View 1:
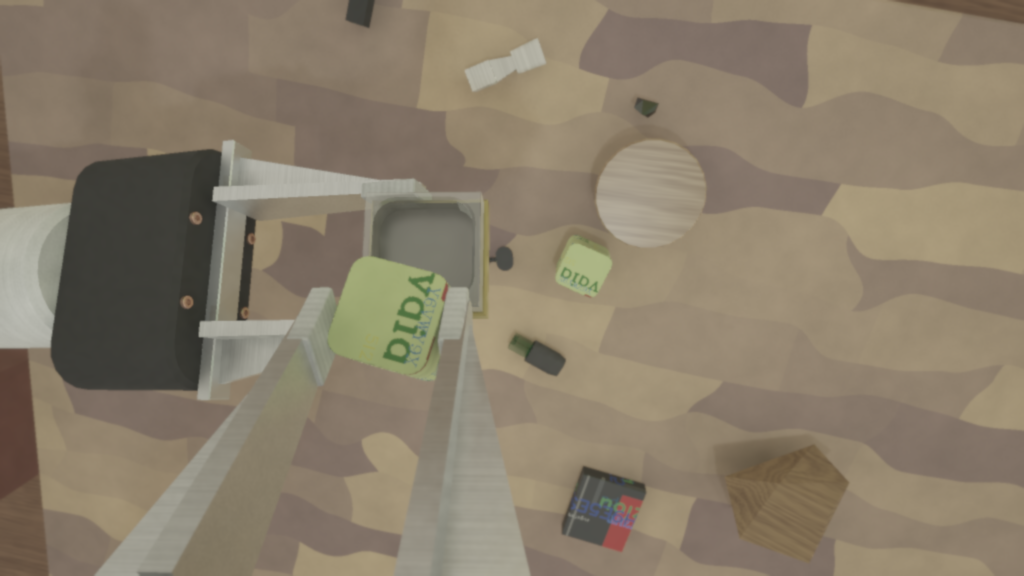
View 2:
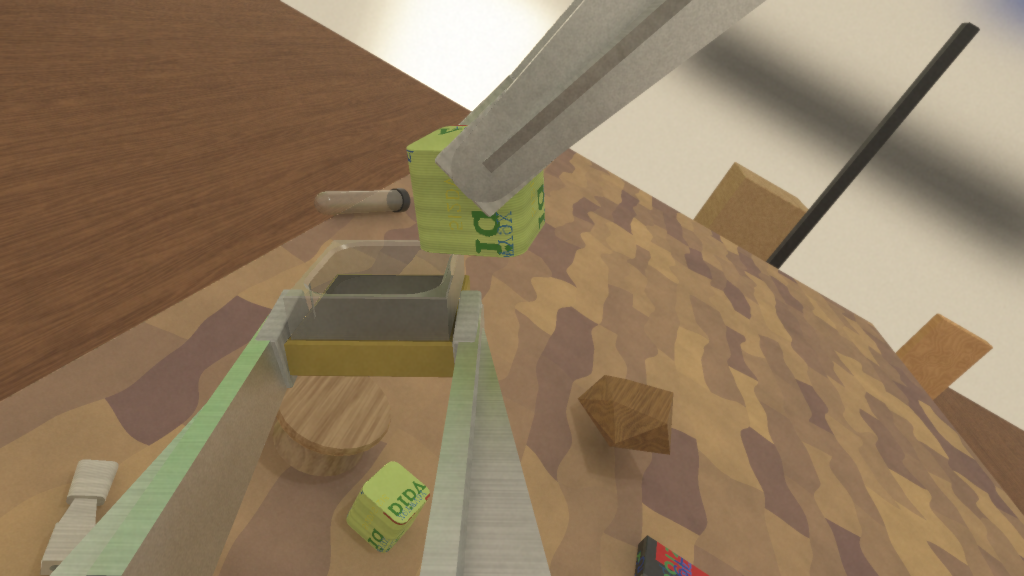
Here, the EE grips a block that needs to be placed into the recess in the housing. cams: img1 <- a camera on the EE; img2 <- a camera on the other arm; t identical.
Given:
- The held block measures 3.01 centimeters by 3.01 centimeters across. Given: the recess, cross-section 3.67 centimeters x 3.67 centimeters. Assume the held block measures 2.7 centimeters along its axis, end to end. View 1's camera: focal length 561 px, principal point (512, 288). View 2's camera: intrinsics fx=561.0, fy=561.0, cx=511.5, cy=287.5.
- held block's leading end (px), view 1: (410, 328)
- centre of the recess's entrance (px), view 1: (421, 248)
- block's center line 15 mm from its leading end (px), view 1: (398, 320)
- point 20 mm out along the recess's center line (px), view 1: (409, 233)
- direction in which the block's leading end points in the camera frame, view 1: [0.07, 0.23, 0.97]
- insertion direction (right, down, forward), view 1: [0.03, 0.18, 0.98]
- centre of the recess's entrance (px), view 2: (383, 265)
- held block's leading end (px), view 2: (485, 234)
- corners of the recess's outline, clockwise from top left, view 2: (339, 242), (453, 243), (436, 292), (298, 291)
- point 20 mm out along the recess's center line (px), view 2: (376, 198)
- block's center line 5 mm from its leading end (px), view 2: (483, 217)
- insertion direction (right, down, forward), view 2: [0.00, 0.90, 0.43]
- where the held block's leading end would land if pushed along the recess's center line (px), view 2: (485, 266)
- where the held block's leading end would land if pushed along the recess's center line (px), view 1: (416, 331)

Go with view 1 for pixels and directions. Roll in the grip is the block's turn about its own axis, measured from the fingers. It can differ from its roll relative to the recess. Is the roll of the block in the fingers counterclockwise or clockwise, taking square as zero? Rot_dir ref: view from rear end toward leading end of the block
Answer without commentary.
clockwise

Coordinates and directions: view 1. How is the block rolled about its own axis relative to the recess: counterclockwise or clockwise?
clockwise

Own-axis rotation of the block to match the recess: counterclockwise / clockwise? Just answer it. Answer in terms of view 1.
counterclockwise

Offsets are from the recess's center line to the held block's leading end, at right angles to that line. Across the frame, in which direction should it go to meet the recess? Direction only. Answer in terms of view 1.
right

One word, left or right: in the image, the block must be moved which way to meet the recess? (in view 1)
right

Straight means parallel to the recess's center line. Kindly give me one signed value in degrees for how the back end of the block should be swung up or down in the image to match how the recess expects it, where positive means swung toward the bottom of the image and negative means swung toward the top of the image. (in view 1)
+3°

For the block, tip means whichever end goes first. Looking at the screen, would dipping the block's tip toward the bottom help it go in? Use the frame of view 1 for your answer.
No

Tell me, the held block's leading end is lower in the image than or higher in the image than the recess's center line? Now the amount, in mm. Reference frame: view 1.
30.1 mm lower

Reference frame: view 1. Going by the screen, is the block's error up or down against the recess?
The error is down on the screen.

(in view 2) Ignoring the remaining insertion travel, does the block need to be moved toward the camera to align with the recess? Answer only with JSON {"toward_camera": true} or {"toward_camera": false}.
{"toward_camera": false}

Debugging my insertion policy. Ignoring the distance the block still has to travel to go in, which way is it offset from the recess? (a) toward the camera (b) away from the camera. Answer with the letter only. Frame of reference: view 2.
a
